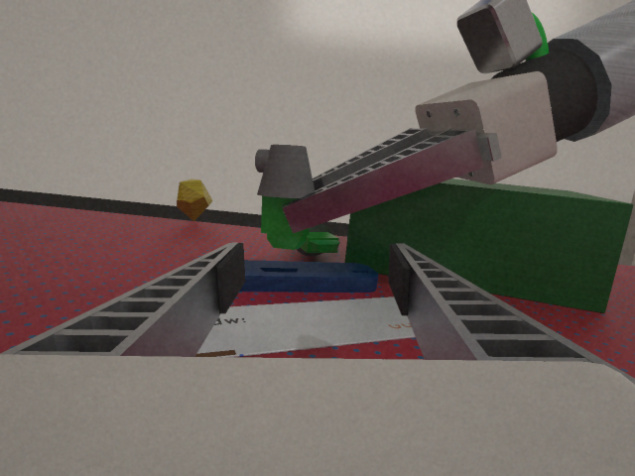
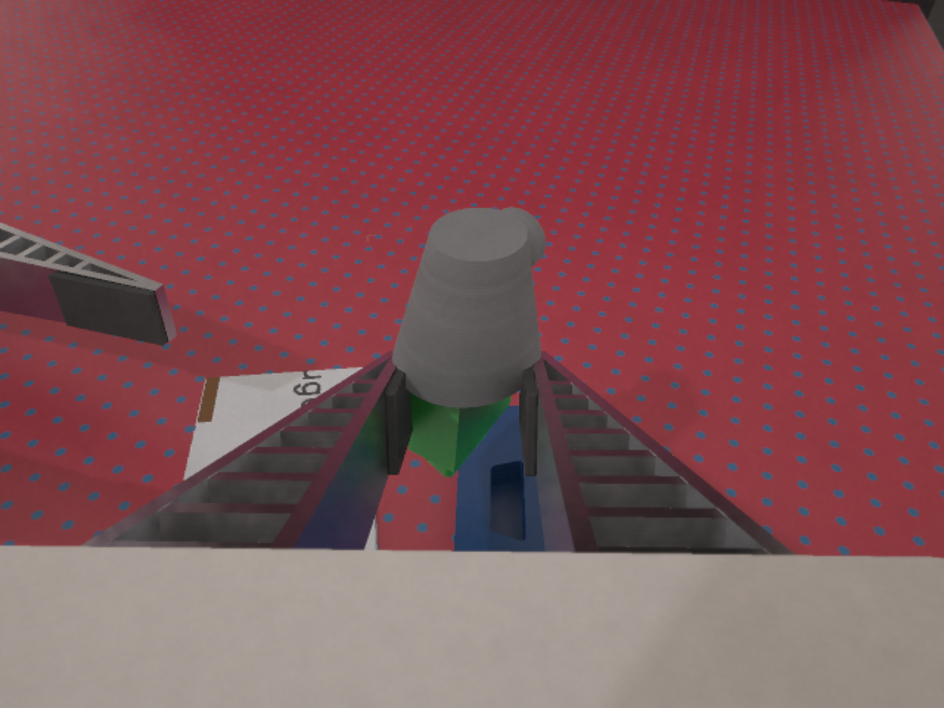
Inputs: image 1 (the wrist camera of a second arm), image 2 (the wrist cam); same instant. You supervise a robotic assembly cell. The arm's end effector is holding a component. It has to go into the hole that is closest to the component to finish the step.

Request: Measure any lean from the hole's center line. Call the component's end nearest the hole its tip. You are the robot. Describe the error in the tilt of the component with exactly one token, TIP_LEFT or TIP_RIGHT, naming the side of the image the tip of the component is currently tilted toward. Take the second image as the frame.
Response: TIP_LEFT
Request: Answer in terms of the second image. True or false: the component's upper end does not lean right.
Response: false
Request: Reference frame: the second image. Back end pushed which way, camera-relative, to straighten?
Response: Toward the camera.
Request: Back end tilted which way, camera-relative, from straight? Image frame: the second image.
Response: Away from the camera.
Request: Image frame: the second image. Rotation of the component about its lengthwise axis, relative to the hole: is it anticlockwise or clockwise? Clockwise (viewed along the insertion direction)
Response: Clockwise
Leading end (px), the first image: [284, 248]
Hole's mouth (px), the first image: [279, 269]
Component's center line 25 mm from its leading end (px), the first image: [286, 207]
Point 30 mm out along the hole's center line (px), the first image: [283, 225]
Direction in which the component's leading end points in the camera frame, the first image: [-0.05, 0.98, 0.18]
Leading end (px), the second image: [459, 451]
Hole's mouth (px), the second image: [507, 498]
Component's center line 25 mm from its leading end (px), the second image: [466, 376]
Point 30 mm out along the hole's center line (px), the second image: [515, 421]
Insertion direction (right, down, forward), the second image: [-0.03, 0.75, 0.66]
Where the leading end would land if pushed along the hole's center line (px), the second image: [458, 496]
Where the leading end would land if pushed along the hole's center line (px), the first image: [282, 276]
